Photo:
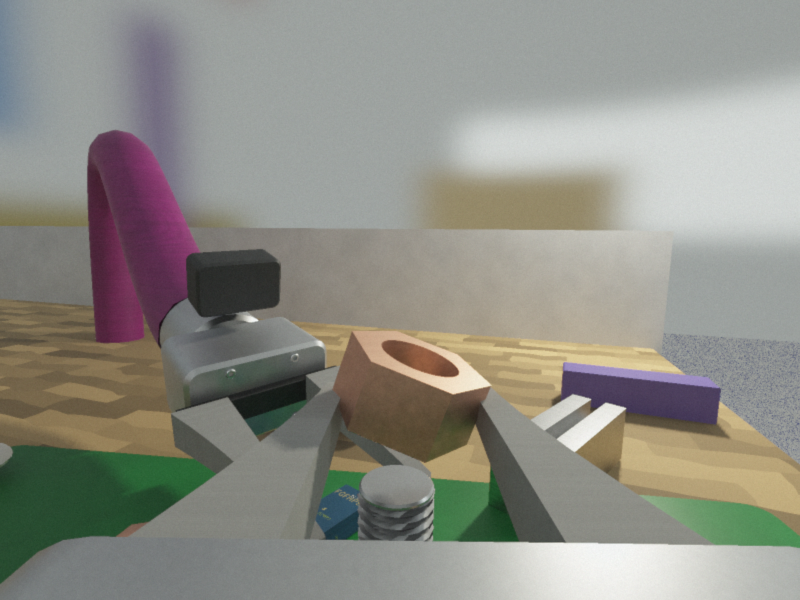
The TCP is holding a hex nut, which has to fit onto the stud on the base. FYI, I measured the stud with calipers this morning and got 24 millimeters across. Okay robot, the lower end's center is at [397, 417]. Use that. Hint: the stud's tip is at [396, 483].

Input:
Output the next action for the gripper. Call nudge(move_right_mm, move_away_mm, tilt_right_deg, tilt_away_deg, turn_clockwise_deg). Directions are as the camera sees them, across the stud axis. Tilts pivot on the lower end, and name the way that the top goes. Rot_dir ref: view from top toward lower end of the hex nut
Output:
nudge(0.0, -2.3, -18, 3, 0)

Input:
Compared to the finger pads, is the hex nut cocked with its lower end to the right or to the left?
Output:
left

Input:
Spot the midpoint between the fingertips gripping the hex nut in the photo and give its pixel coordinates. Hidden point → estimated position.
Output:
[408, 391]

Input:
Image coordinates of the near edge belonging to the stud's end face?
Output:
[396, 504]

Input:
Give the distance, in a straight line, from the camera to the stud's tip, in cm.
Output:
14.1 cm

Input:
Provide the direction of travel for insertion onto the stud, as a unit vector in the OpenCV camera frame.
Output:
[-0.02, 0.99, 0.13]

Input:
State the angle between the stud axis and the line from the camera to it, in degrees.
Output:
59

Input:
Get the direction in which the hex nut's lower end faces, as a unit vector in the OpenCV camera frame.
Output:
[-0.33, 0.93, 0.18]

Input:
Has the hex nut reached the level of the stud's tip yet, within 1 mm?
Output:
no

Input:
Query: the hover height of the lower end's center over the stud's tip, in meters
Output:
0.0202

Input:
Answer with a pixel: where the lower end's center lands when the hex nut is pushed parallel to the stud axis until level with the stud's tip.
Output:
[396, 479]

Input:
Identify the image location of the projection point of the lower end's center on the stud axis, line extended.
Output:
[397, 420]

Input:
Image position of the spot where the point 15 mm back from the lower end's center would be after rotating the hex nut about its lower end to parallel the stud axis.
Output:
[398, 370]
